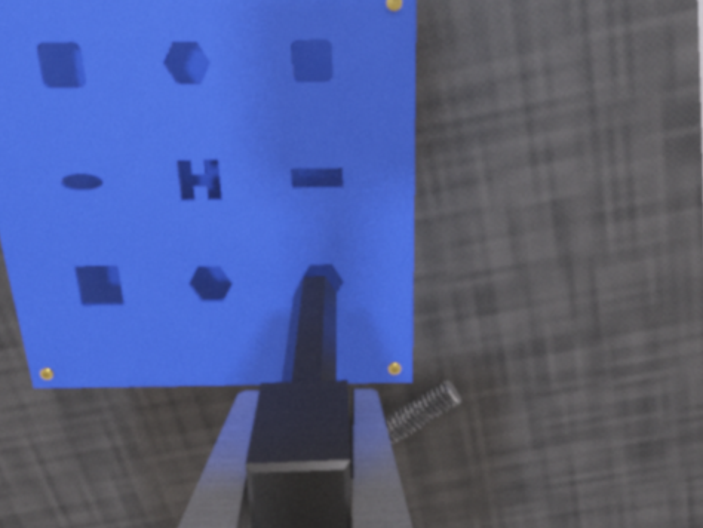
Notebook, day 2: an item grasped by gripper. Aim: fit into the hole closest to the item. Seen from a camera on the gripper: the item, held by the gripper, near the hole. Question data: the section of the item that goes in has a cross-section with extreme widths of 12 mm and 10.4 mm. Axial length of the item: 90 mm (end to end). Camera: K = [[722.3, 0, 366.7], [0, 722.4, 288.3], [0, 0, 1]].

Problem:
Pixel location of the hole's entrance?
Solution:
(321, 282)

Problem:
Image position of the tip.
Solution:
(315, 293)

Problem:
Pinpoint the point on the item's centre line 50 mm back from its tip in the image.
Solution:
(308, 383)

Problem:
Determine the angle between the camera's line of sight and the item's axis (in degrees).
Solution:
23°

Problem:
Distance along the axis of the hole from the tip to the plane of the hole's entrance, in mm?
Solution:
8.7 mm

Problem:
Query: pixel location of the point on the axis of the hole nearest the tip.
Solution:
(319, 294)

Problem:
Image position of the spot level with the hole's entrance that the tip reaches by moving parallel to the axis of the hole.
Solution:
(317, 281)

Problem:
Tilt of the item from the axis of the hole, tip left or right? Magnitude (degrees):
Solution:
Left, 2°

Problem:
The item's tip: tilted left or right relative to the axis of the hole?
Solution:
Left

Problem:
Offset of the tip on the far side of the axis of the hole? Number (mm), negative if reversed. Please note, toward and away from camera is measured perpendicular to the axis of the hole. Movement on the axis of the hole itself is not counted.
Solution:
-0.1

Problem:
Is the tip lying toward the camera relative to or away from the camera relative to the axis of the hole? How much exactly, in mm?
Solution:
Toward, 0.1 mm

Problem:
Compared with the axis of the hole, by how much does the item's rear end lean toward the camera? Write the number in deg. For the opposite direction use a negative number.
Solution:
0
